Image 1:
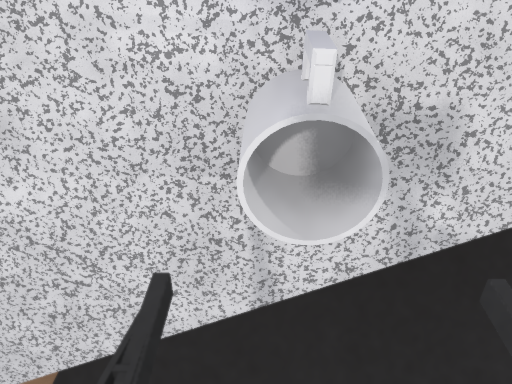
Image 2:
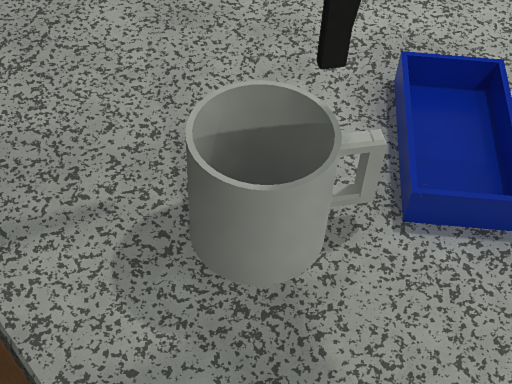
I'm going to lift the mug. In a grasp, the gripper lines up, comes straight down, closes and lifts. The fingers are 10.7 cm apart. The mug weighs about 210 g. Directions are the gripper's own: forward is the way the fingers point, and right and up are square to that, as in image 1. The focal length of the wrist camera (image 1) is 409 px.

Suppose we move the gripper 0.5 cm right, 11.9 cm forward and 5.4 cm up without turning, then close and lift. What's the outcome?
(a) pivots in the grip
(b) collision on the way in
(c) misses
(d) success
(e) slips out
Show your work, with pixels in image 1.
Open fingertips: [216, 49] and [420, 49]
Their height above the table: 5.1 cm
Way in: clear.
The fingers overlap it by 2.0 cm from their tips.
Width at the pads: 1.1 cm
Once gripped, the pads press on it head-on.
Weight: about 210 g
Center of mass: [306, 139], 5.8 cm horizontally from the middle of where it's gripped
The pads can hold that.
Answer: d

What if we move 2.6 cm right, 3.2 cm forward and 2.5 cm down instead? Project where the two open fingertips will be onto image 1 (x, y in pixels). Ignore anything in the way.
[251, 274] and [494, 279]

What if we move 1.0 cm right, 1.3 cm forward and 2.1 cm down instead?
[209, 299] and [478, 305]

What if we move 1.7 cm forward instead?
[181, 251] and [462, 256]

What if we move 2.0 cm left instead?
[116, 282] and [424, 288]
